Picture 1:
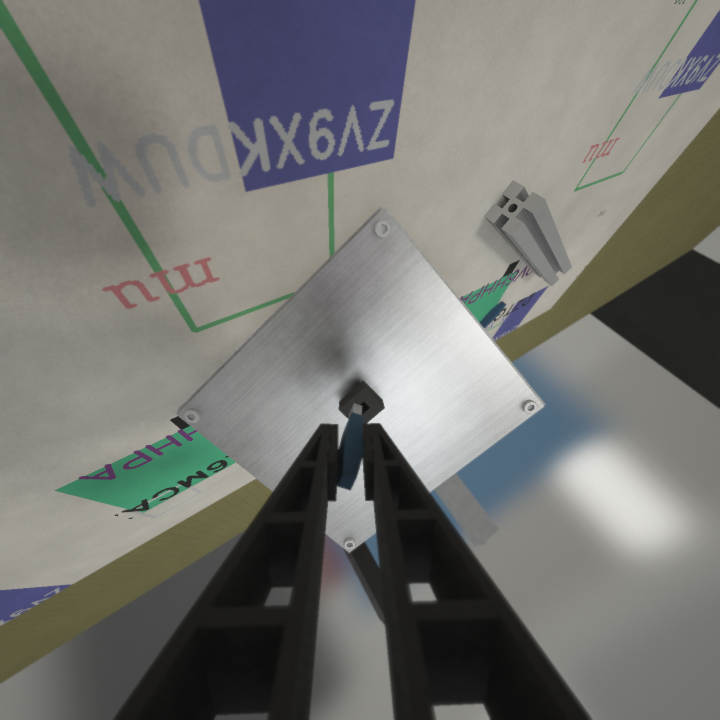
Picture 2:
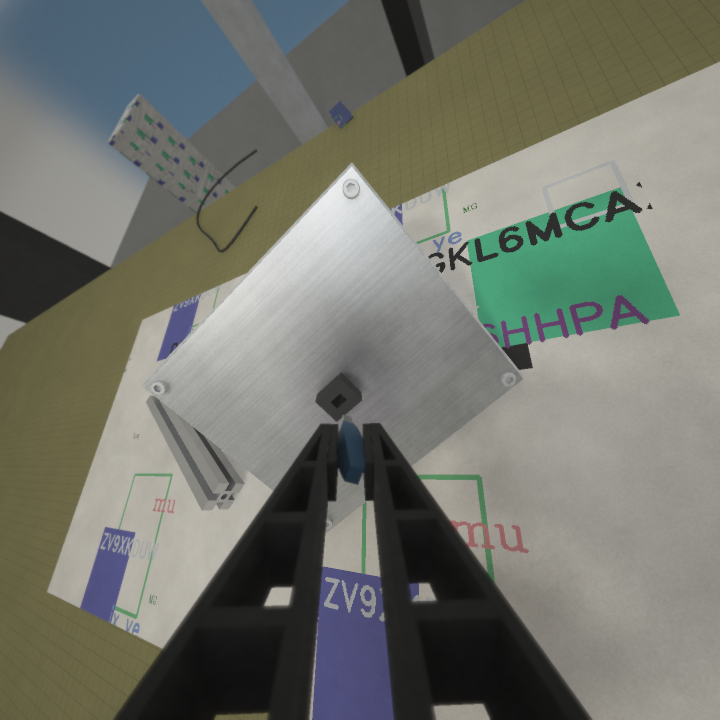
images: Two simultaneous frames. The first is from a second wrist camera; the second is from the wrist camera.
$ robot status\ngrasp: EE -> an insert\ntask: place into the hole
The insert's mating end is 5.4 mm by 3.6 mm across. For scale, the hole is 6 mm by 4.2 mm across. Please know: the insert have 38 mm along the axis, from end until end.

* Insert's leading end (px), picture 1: x=355, y=409
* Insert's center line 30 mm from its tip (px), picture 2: x=351, y=459

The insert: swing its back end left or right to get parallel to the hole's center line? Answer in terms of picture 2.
Left

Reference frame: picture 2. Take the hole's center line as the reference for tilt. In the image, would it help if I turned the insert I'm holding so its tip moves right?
Yes

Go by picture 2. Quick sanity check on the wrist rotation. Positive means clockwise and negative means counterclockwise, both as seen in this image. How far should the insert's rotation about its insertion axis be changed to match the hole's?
27°

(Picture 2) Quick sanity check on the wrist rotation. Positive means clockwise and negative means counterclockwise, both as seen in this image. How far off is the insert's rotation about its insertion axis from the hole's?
-27°
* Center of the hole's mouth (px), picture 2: x=338, y=401
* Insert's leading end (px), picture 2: x=345, y=421
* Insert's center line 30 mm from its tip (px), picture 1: x=349, y=461
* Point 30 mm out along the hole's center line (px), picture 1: x=365, y=448

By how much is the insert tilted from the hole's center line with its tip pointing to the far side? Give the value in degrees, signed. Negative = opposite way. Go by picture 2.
6
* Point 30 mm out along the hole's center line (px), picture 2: x=335, y=438

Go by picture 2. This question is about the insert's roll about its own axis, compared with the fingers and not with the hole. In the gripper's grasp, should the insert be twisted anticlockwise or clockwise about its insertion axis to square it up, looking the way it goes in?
Anticlockwise
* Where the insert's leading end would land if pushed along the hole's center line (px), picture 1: x=355, y=399
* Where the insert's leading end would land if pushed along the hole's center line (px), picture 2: x=345, y=410
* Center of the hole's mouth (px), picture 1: x=361, y=409
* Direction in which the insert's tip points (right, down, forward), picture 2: [-0.12, -0.19, 0.97]

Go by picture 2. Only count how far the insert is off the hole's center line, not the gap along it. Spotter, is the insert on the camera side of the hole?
No

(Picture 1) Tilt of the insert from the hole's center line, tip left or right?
Right
